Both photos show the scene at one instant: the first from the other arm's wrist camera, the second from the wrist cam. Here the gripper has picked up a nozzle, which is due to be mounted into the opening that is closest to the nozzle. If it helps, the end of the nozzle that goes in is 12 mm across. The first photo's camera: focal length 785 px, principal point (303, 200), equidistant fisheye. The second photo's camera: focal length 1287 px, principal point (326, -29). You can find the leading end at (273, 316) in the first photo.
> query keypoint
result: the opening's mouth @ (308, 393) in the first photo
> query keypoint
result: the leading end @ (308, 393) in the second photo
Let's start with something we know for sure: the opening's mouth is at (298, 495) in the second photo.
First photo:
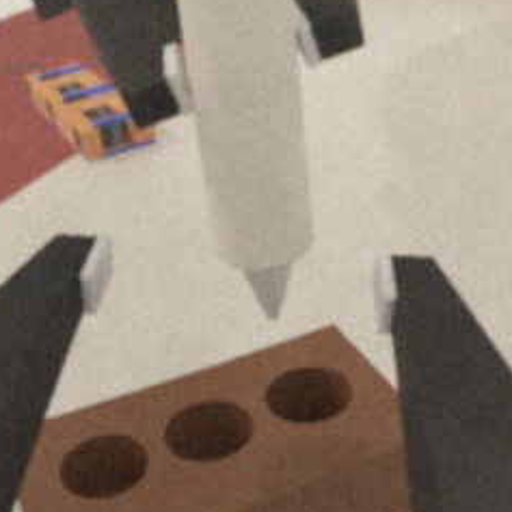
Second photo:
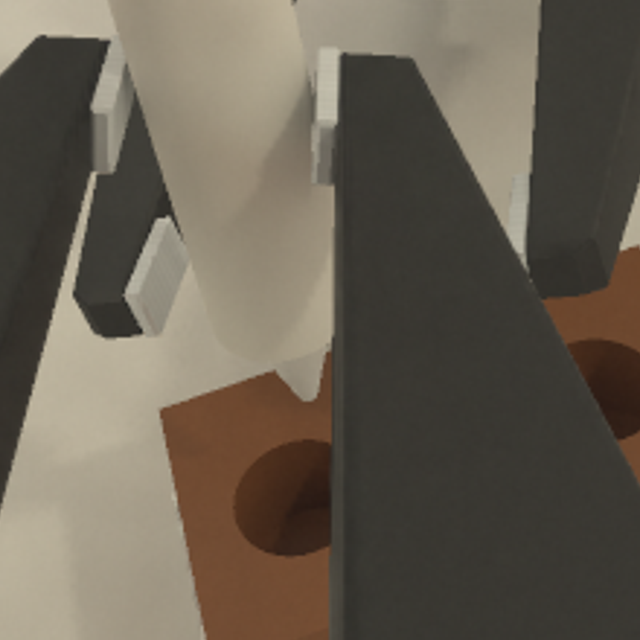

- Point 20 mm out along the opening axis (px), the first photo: (299, 313)
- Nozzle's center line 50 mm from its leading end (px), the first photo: (242, 59)
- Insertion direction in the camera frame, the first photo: [0.08, 0.89, 0.44]
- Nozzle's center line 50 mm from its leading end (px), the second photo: (221, 75)
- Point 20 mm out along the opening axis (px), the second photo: (269, 395)
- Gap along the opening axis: 20 mm
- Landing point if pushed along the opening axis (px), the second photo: (335, 494)
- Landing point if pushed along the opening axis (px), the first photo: (283, 396)
